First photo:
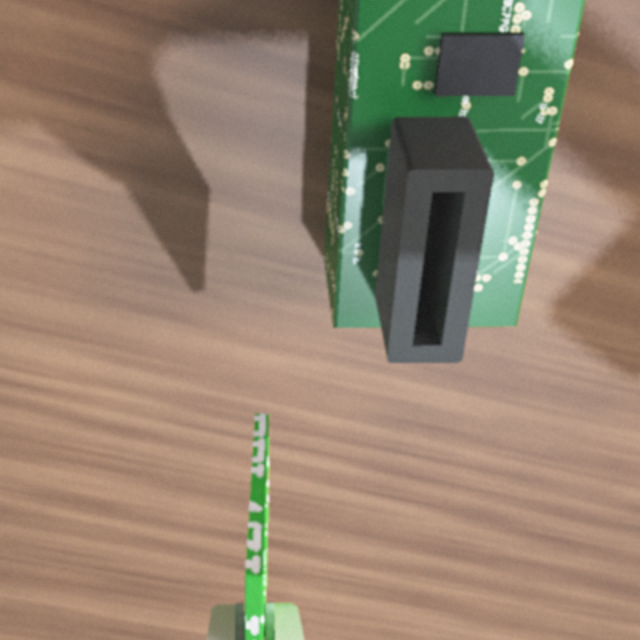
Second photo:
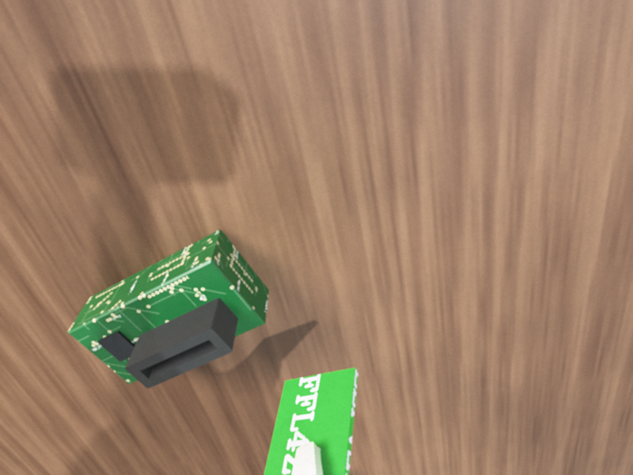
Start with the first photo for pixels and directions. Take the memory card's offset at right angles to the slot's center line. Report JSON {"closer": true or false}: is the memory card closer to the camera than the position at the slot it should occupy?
{"closer": false}

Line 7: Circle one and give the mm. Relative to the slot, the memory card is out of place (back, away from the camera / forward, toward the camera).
Back, away from the camera, 31.9 mm

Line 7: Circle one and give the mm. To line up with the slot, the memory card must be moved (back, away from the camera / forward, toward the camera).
Forward, toward the camera, 31.9 mm

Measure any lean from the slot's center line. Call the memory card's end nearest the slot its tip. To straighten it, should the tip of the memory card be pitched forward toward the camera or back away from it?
The tip should be pitched forward toward the camera.

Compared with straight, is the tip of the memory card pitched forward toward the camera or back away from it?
The tip is pitched back away from the camera.

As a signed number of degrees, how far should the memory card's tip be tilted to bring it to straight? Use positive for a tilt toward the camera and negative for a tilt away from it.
+13.1°

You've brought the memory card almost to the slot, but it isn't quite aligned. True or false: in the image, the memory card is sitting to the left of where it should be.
True

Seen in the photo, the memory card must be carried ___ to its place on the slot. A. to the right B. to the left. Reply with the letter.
A

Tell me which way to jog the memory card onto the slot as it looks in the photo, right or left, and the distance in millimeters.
Right, 28.7 millimeters
